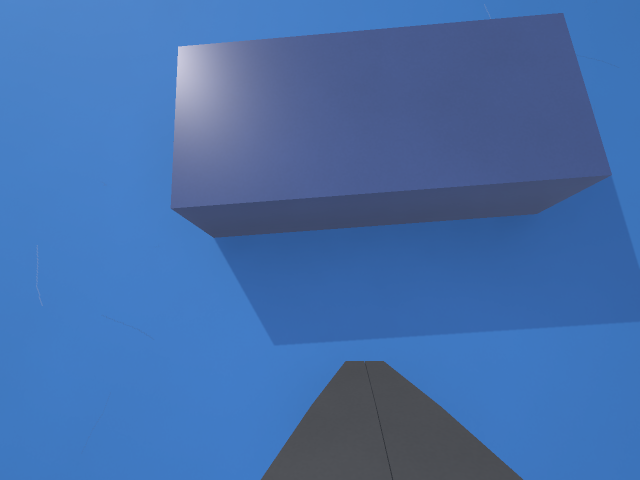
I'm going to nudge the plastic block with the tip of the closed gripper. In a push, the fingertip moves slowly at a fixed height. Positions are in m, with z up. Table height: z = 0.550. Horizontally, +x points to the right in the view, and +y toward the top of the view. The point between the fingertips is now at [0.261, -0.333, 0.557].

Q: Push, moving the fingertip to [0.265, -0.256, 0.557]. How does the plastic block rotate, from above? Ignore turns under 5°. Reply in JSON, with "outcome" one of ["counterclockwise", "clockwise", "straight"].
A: {"outcome": "straight"}
